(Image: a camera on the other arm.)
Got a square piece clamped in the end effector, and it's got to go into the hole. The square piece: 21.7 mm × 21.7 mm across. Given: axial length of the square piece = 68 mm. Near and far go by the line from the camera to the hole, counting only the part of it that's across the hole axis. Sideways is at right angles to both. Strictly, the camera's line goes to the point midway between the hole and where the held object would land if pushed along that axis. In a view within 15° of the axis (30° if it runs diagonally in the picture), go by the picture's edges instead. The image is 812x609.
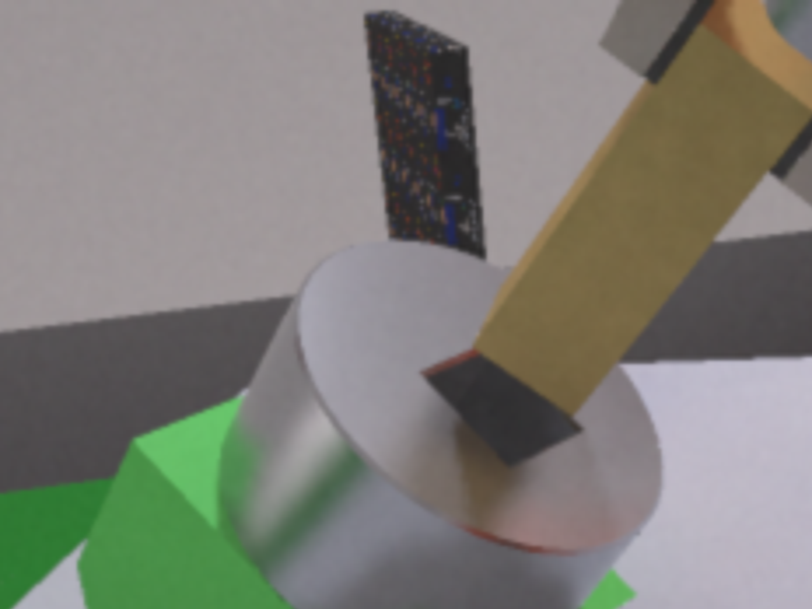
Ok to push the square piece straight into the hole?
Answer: Not yet. Swing the square piece's back end 3° left, pivoting on its tip. Turn it 24° clockwise, as seen from its back end. Shift the square piece 5 mm to the near side. Then slide it straight in.

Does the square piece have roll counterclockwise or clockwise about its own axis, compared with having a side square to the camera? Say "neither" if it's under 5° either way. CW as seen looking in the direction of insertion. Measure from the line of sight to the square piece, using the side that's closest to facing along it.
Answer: counterclockwise
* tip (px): (536, 350)
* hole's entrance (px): (503, 401)
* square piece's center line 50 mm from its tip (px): (698, 133)
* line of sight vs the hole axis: 55°
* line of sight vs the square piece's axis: 58°
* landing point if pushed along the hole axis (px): (511, 388)
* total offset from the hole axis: 5 mm
